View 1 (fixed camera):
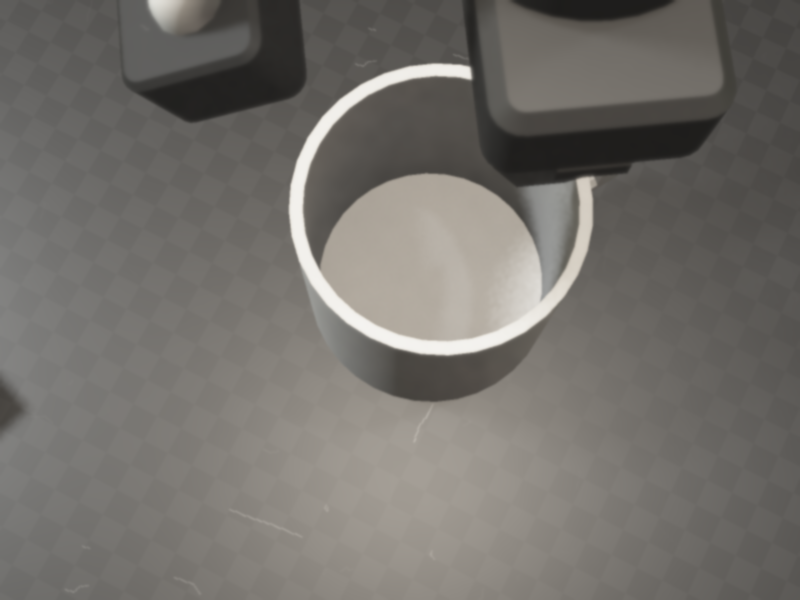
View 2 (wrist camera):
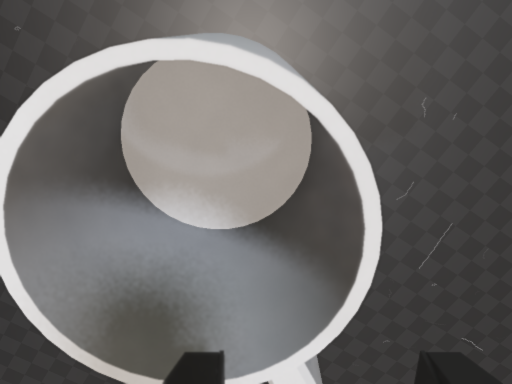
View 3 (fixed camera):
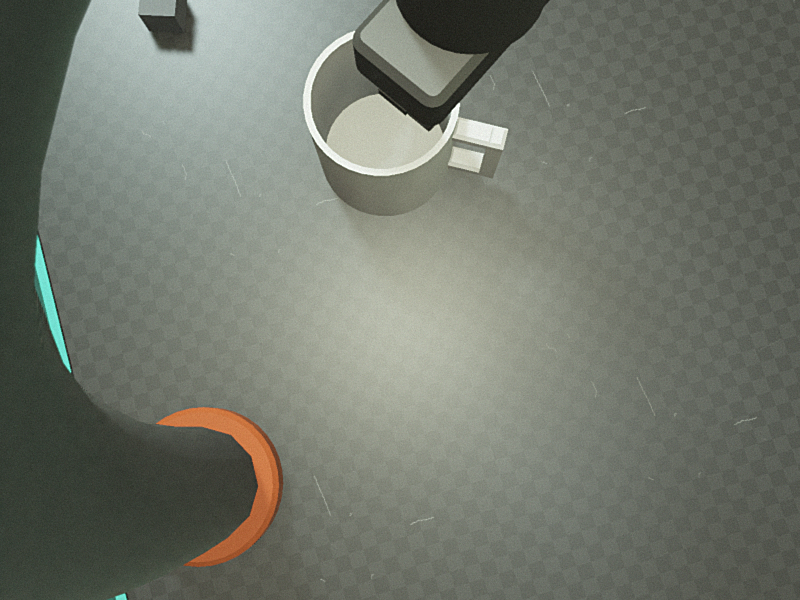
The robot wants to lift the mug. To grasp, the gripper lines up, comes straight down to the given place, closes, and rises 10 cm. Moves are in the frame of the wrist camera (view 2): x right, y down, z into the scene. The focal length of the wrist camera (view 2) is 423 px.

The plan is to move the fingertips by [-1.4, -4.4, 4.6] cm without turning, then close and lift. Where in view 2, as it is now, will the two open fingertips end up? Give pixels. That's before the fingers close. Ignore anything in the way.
[191, 176] and [318, 177]

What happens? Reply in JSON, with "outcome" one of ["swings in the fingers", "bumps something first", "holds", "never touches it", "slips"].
{"outcome": "bumps something first"}

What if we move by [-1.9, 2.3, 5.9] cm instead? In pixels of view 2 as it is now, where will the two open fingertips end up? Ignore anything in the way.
[182, 364] and [297, 364]

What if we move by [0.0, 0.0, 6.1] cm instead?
[237, 299] and [352, 299]
